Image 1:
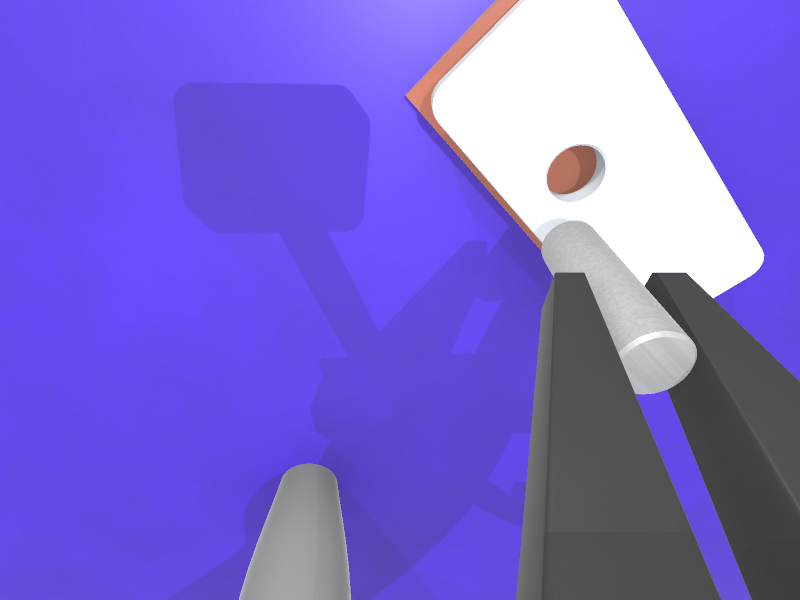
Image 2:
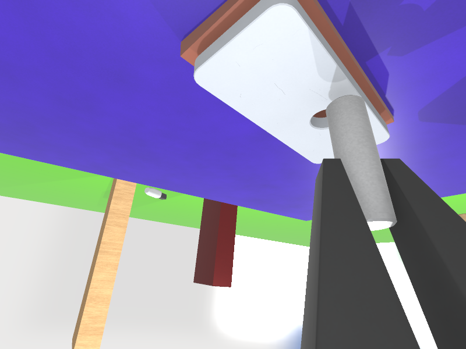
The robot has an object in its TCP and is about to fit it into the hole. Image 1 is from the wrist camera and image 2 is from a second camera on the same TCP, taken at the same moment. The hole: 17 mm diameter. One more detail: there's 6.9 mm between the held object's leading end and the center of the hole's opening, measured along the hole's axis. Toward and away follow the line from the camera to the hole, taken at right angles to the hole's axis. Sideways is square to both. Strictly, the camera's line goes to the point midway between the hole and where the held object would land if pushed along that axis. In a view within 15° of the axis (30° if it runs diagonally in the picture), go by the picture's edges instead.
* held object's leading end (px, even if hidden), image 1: (568, 245)
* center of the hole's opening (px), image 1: (576, 175)
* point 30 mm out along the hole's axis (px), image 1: (617, 214)
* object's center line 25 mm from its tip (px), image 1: (598, 287)
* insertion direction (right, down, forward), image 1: [0.00, -0.54, 0.84]
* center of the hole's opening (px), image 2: (327, 119)
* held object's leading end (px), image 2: (344, 106)
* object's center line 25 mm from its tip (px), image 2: (355, 153)
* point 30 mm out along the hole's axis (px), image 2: (336, 169)
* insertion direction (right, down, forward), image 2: [0.00, -0.90, 0.43]
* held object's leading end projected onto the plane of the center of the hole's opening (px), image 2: (341, 94)
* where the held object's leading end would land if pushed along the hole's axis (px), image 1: (561, 235)
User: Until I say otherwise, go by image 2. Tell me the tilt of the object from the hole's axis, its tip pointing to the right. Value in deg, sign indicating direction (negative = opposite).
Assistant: 0
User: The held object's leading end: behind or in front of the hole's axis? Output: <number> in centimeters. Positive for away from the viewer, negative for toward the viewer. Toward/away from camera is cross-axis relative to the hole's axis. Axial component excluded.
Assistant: -1.7
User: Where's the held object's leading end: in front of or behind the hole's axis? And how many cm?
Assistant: in front, 1.7 cm
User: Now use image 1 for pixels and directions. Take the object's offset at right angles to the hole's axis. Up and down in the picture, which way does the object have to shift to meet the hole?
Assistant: Up
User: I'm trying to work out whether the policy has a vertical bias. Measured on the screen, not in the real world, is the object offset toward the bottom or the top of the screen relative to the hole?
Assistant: Bottom
